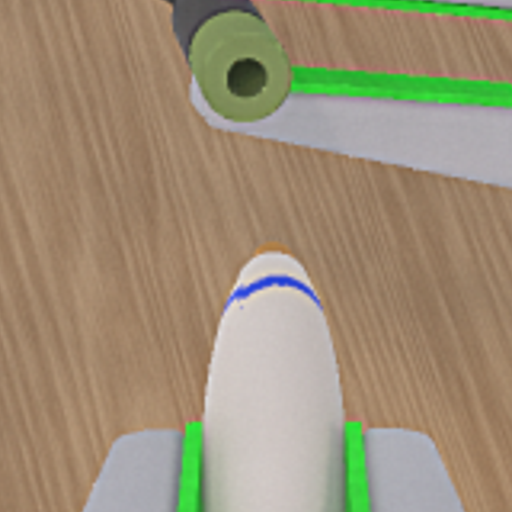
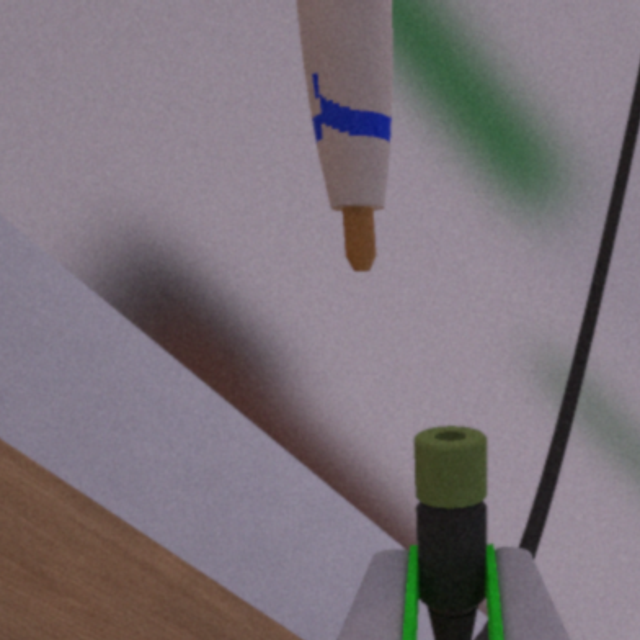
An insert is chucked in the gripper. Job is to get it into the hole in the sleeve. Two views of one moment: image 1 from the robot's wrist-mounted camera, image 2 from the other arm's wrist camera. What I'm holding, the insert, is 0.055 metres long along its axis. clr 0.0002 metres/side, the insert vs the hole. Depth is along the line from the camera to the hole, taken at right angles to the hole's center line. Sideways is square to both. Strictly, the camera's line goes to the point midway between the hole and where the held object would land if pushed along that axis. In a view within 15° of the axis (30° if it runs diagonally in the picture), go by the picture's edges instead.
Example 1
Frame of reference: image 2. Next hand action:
Tilt the insert's tail end 10 degrees closer to the camera, pivoting on its tip. Shift the insert 10 mm right. Then slide it straight in.
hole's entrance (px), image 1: (247,78)
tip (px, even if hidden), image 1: (273,252)
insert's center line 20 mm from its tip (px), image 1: (273,356)
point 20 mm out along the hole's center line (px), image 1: (285,147)
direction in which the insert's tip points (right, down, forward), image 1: [-0.05, -0.45, 0.89]
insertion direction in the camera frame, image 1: [-0.23, -0.44, 0.87]
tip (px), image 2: (361,271)
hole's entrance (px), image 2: (450,435)
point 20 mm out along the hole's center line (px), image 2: (448,269)
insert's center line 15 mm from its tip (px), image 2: (352,130)
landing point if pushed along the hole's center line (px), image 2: (370,437)
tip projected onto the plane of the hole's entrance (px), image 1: (237,174)
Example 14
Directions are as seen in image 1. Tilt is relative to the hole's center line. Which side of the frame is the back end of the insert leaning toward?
Left
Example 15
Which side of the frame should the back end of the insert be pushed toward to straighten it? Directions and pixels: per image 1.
Right
